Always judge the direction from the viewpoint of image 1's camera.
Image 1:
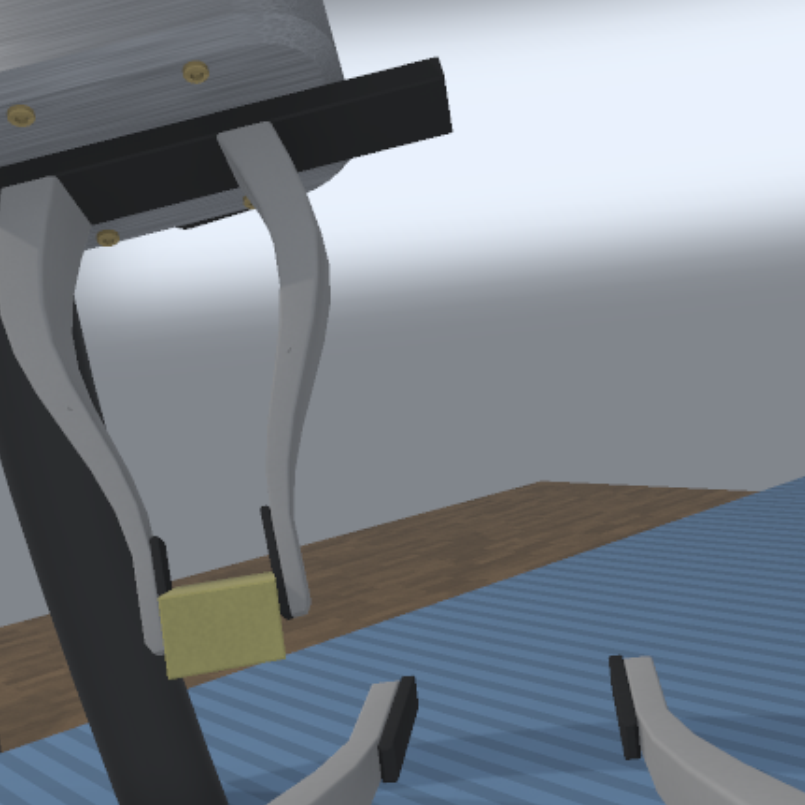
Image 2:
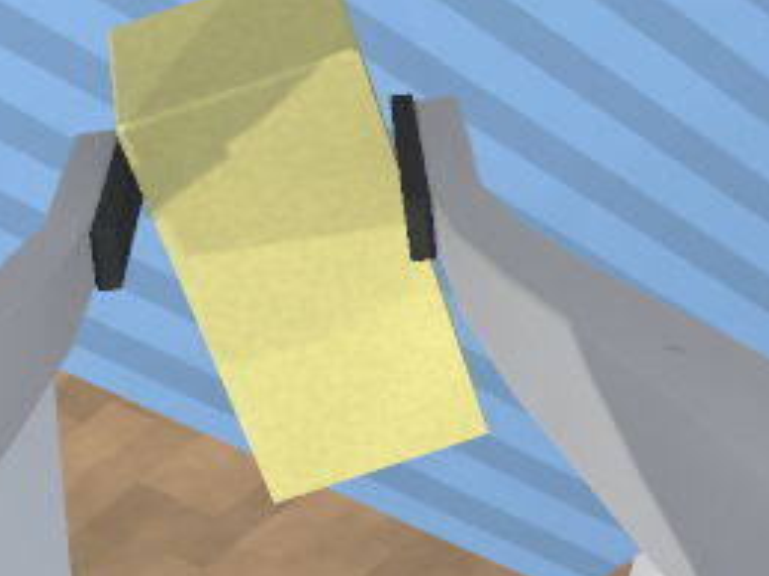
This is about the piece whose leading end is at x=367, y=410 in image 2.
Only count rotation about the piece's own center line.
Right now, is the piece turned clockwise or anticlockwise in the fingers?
Clockwise
